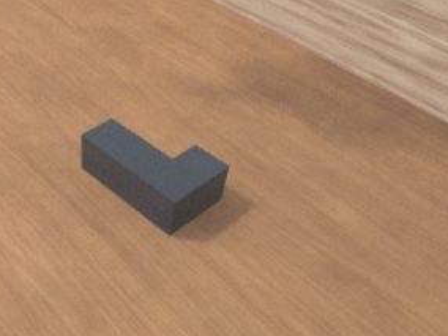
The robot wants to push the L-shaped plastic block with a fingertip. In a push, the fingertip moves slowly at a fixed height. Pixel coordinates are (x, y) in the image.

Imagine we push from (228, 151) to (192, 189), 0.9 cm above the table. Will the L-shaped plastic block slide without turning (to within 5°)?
No
